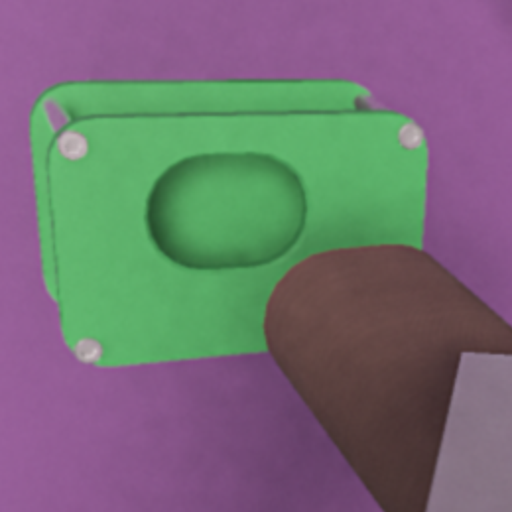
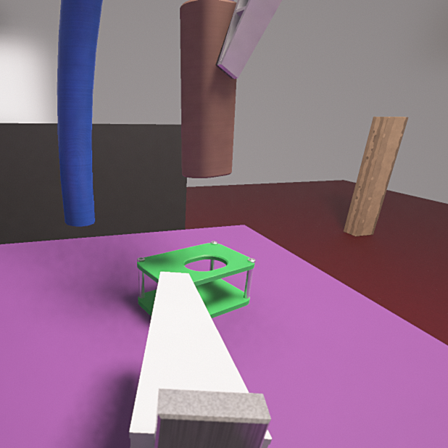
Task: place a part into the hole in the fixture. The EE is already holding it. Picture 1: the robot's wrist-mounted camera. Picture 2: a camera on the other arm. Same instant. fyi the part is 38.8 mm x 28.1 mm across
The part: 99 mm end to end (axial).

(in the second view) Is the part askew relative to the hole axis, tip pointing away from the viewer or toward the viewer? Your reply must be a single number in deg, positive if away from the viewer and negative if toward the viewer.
0
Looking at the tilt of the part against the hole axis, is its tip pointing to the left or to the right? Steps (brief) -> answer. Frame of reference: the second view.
Tip at (207, 174)
50 mm back along its center line: (208, 97)
If it were straight, that would be at (212, 97)
The difference has a component of 3.4 px to the left
At about 1.5 px/mm, that's 3.4 / 1.5 = 2.3 mm
Its tail end leans asin(2.3 / 50) = 3° that way, so its tip points to the right
Answer: Right
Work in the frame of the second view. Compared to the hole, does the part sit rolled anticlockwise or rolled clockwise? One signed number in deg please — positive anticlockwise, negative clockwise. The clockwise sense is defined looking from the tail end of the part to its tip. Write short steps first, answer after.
Across its tip, its midline runs from (187, 177) to (225, 171)
Matched to the hole, that would run from (187, 177) to (225, 172)
So it's rolled about 1° anticlockwise
Answer: 1
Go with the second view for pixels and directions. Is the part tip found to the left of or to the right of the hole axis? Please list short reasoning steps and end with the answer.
Tip at (207, 174), hole at (205, 262)
Gap along the axis ≈ 73.3 mm
Pushed straight in, it lands at (201, 265)
Its miss has a component of 4.4 px to the left
Scale that way ≈ 1.19 px/mm
Offset = 4.4 / 1.19 = 3.7 mm
Answer: Left
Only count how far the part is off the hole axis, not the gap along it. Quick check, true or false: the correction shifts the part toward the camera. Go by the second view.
False
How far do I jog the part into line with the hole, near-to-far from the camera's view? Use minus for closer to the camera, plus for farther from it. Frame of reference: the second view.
+6.9 mm
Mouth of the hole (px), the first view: (230, 214)
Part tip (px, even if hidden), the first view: (357, 312)
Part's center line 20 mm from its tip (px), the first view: (397, 355)
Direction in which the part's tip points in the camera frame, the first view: [-0.44, -0.47, 0.77]
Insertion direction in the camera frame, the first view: [-0.41, -0.45, 0.80]
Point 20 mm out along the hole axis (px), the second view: (207, 240)
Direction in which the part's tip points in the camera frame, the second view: [0.03, 0.90, 0.43]
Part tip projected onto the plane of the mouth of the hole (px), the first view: (259, 201)
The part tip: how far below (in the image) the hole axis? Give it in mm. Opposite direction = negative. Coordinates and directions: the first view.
-2.3
